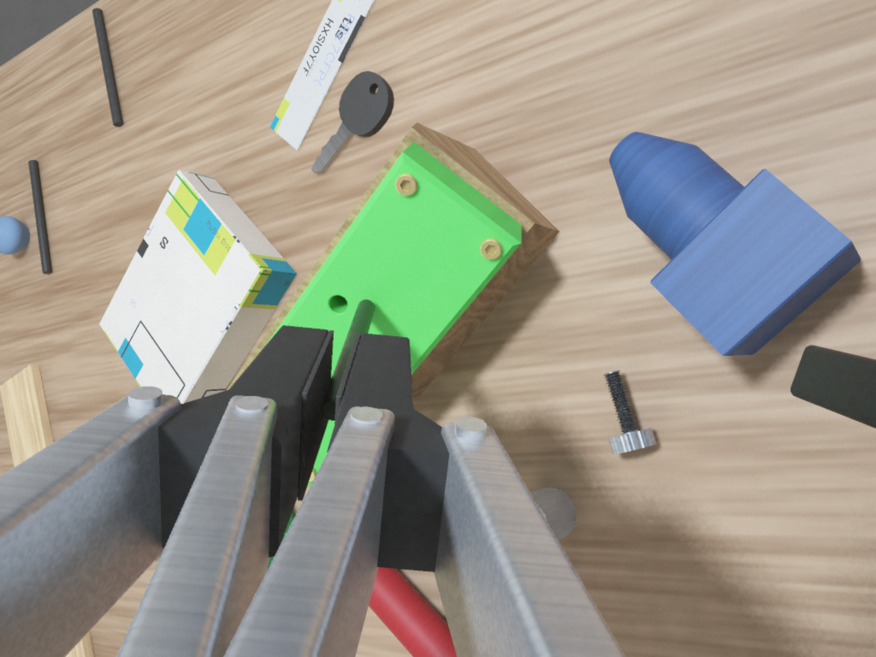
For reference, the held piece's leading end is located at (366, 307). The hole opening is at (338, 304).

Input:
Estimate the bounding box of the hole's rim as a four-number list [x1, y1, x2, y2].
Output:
[328, 295, 347, 313]

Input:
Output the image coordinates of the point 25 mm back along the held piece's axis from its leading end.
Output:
(355, 340)

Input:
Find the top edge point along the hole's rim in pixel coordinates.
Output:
(337, 295)

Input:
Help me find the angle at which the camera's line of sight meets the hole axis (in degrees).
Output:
25.2

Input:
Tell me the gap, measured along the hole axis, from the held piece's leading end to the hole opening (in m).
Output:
0.0018

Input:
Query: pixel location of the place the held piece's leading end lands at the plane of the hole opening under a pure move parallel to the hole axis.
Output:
(367, 304)

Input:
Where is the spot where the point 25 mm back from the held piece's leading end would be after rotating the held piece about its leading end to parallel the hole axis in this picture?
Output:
(345, 344)

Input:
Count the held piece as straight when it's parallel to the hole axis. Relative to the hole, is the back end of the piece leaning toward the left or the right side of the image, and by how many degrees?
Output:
Toward the right side, 6.0 degrees

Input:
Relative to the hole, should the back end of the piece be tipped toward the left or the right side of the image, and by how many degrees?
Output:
Toward the left side, 6.0 degrees

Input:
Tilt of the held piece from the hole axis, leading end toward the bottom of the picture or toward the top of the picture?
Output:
down

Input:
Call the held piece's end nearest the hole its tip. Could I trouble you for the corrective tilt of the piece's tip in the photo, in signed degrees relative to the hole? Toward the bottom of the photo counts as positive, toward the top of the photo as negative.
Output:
-3.0°

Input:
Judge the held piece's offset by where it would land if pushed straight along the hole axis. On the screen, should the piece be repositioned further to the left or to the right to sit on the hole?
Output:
It should be repositioned further to the left.

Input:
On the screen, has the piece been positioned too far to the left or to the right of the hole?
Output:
It has been positioned too far to the right.
